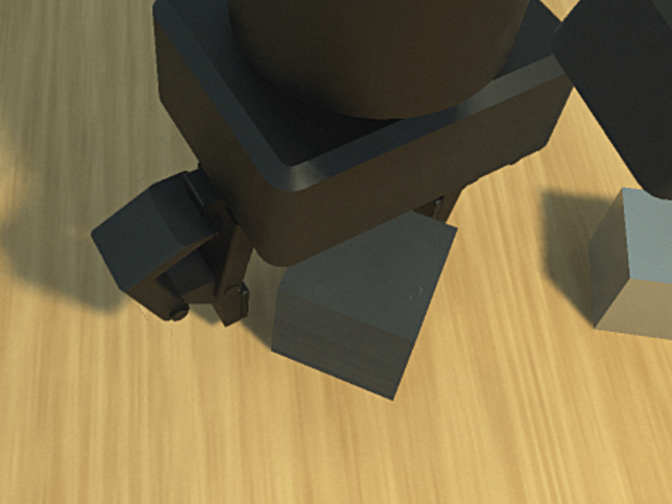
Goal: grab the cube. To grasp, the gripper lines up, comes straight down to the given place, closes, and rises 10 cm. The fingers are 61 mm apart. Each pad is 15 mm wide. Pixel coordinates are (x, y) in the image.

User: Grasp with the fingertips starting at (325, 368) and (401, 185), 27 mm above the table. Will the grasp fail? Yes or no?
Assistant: No
